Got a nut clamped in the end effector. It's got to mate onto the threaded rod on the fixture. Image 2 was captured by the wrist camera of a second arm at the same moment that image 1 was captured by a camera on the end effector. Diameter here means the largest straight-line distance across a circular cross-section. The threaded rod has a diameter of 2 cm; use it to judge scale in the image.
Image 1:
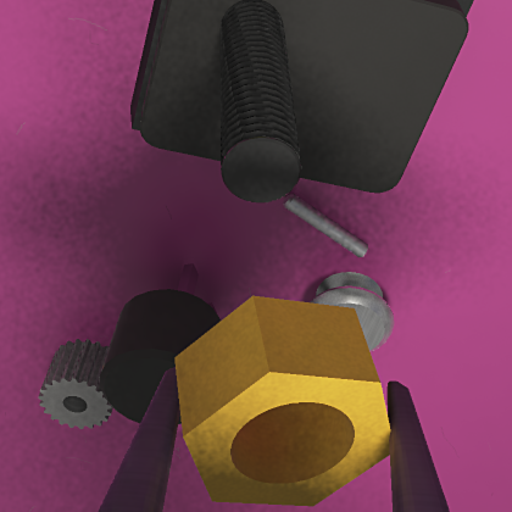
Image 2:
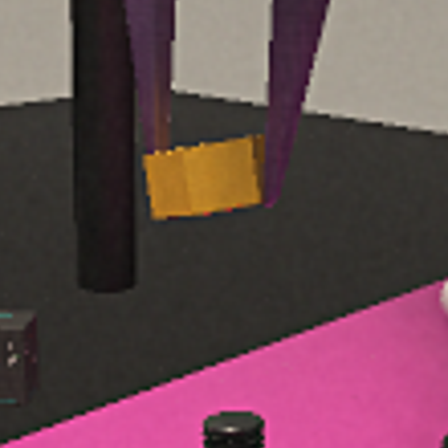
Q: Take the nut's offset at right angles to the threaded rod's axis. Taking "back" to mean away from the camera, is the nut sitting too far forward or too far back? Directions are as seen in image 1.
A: too far forward
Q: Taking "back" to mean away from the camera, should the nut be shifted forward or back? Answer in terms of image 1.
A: back
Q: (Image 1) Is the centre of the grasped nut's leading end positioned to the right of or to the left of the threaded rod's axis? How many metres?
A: 0.000 m
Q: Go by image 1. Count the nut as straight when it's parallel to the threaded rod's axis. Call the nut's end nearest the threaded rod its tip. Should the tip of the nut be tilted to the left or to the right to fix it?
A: The tip should be tilted to the right.
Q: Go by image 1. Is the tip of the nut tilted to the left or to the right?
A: The tip is tilted to the left.
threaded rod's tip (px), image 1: [261, 172]
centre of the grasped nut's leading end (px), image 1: [275, 366]
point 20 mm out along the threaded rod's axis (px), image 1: [264, 225]
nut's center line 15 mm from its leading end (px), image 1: [290, 434]
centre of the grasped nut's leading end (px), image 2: [217, 207]
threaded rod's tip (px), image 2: [232, 419]
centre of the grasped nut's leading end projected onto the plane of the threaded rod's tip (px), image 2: [226, 422]
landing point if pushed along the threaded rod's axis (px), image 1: [261, 160]
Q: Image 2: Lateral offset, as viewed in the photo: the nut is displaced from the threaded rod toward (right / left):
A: Left
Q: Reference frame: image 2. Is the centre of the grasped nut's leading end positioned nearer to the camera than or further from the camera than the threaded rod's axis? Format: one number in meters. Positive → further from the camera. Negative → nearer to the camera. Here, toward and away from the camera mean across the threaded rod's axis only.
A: -0.003
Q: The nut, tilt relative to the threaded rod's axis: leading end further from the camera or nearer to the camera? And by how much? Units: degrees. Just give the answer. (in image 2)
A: nearer, 4°
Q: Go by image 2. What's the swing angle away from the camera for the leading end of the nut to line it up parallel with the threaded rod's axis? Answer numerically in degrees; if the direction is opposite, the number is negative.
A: 4
